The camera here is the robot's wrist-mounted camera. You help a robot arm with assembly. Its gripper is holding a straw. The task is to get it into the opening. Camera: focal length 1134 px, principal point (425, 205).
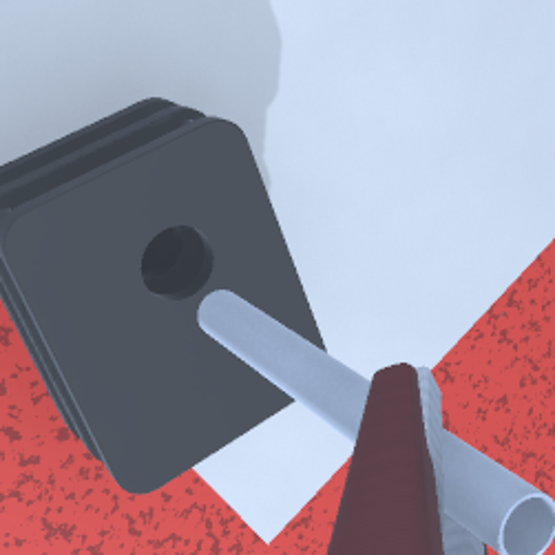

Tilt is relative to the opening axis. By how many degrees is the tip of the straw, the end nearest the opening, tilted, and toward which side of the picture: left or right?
3° to the right

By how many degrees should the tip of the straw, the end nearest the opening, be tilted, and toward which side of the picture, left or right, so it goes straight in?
3° to the left

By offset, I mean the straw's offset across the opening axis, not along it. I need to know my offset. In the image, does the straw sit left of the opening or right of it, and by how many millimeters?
Left of it, 3.7 mm

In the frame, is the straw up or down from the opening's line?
It's down from the line in the frame.

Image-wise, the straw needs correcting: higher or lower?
Higher
